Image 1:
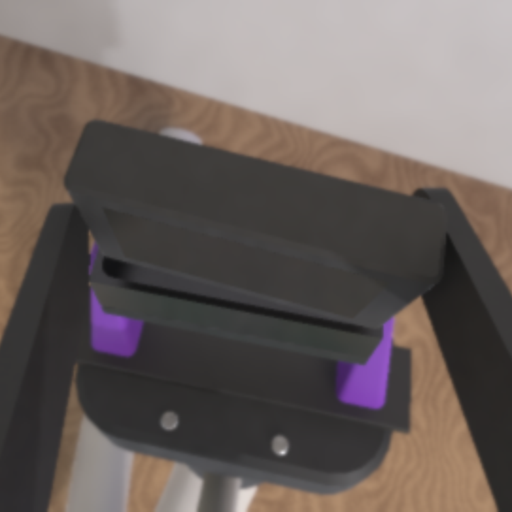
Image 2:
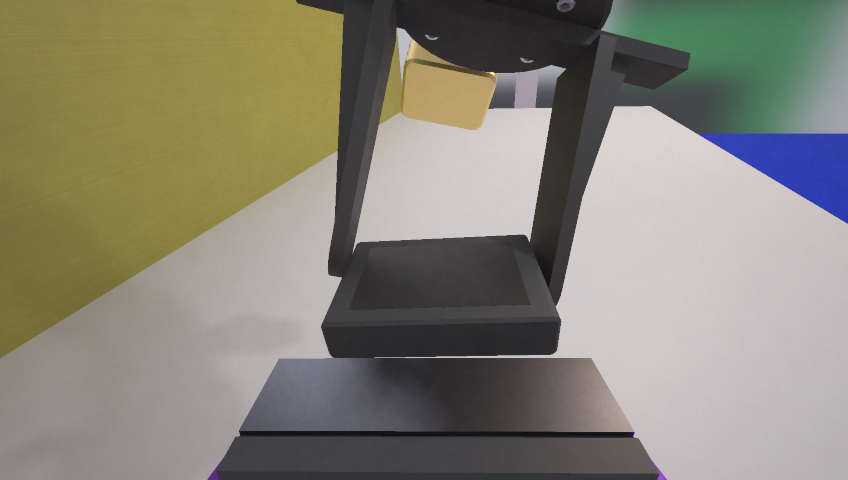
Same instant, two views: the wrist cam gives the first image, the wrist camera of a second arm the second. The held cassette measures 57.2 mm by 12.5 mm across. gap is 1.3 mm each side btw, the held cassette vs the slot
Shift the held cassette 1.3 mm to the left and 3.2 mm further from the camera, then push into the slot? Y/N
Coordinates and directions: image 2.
No. Tilt the held cassette's rear end 2° to the left and 6° further from the camera, pivoting on its leading end. Twist it 4° anticlockwise, as seen from its rear end. Then make that move, and push it straight in.

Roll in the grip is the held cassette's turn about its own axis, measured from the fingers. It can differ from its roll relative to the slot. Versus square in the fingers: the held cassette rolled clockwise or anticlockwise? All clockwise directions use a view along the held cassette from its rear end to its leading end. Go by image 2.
Clockwise

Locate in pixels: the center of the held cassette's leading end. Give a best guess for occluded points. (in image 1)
(243, 261)

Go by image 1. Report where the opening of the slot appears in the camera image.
(238, 267)

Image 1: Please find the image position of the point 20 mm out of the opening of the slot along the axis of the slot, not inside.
(239, 230)

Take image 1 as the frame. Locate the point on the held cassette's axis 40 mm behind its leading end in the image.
(253, 194)

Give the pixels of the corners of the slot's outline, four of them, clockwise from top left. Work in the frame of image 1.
(117, 212), (378, 259), (374, 328), (98, 275)

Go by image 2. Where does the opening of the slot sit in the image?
(433, 391)

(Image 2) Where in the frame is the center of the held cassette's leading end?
(438, 341)

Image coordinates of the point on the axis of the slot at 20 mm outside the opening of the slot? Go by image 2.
(433, 331)

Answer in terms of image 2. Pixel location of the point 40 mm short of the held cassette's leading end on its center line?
(440, 253)

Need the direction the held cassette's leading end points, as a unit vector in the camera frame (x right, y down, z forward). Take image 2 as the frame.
[-0.06, 0.50, -0.86]

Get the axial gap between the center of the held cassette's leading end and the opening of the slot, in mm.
12.4 mm

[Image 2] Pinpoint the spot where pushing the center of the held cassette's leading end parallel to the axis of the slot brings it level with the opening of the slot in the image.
(439, 380)

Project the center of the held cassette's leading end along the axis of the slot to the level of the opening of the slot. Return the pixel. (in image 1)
(242, 282)
